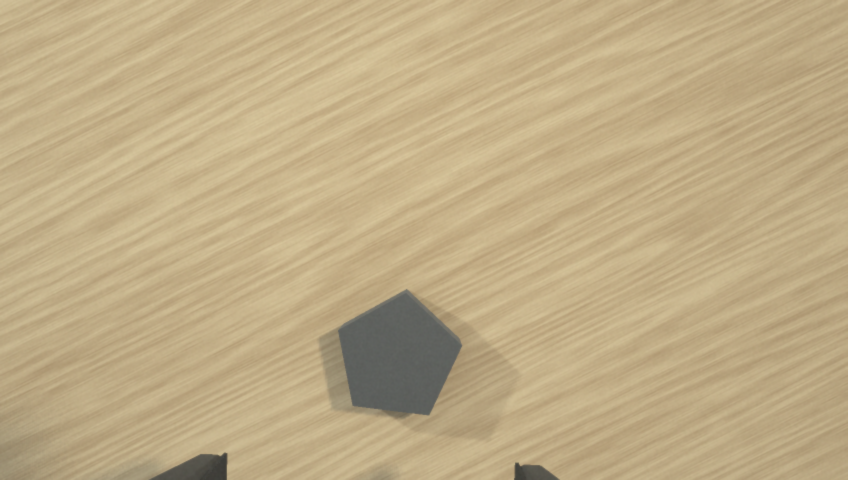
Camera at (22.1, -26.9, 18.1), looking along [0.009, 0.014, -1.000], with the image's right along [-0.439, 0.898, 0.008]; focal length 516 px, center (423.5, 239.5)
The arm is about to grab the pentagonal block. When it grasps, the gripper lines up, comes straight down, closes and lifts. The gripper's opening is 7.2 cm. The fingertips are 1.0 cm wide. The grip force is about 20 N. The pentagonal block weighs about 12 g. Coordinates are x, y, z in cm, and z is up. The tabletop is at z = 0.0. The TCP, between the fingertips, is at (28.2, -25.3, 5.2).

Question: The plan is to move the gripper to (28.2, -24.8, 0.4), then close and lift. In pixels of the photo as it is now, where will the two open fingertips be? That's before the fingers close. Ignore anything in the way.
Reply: (292, 413) and (501, 420)

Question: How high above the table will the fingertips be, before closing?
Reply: 0.4 cm

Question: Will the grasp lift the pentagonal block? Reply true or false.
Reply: false

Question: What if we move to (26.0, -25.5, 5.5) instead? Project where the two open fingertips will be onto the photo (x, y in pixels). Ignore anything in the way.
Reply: (256, 394) and (549, 404)

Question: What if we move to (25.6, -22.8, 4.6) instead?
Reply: (365, 416) and (638, 425)

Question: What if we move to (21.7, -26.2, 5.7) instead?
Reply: (306, 223) and (606, 234)
